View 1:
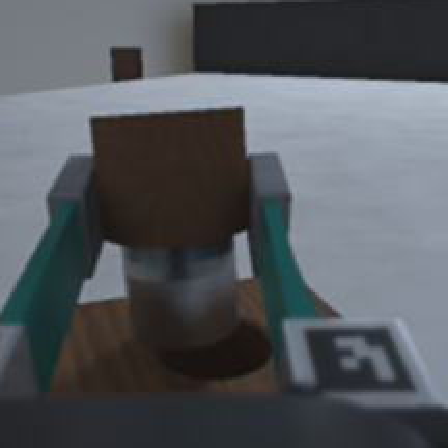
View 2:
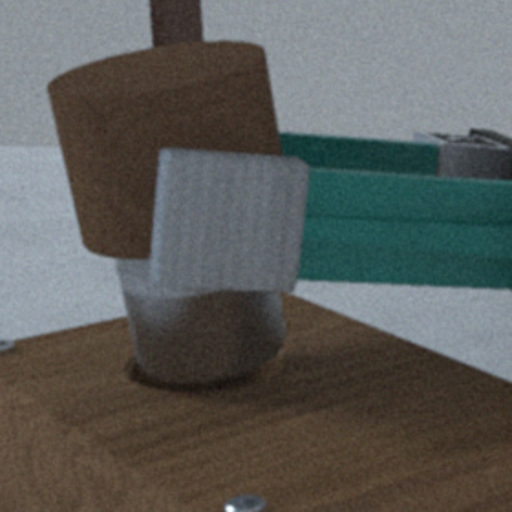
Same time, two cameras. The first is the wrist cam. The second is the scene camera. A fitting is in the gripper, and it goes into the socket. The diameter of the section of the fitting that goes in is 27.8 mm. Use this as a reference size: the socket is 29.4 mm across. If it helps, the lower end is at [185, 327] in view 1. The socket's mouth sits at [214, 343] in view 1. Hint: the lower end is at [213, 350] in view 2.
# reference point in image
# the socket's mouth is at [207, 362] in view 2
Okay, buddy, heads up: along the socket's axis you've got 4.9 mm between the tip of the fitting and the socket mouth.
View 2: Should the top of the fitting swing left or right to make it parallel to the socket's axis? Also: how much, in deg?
Right, 7°

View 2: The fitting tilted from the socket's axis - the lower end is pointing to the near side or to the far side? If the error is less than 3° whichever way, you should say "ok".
Far side

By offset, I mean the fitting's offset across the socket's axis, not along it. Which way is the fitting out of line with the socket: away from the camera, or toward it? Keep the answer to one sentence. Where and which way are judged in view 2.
It is out of line toward the camera.
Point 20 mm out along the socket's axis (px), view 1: [214, 272]
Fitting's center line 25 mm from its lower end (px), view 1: [177, 231]
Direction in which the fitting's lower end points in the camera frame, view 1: [0.07, 0.97, 0.21]
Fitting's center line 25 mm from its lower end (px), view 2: [188, 224]
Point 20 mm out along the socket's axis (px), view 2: [200, 262]
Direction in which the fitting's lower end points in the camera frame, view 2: [0.12, 0.92, 0.38]
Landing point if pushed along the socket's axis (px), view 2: [214, 375]
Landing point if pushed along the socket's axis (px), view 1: [186, 343]

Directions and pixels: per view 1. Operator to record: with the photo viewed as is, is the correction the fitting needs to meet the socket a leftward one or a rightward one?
Rightward

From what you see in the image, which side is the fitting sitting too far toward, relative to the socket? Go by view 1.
The left

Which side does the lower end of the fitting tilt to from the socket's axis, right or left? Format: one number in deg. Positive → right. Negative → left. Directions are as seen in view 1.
+3
